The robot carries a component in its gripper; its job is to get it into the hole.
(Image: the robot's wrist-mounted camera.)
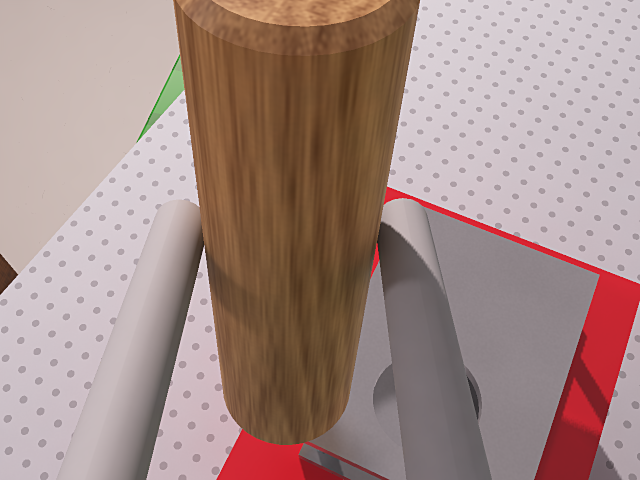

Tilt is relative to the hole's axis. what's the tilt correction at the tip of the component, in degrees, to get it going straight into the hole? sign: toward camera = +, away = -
-10°
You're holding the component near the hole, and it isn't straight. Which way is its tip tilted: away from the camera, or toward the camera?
toward
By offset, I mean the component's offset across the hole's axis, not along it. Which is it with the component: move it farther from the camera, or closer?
Move it farther from the camera, 11.7 mm.
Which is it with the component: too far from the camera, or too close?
Too close to the camera, 11.7 mm.
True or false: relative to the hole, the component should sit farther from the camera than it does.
True
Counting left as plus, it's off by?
33.1 mm
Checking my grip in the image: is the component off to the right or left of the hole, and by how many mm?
Left, 33.1 mm
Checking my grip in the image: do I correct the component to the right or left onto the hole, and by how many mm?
Right, 33.1 mm
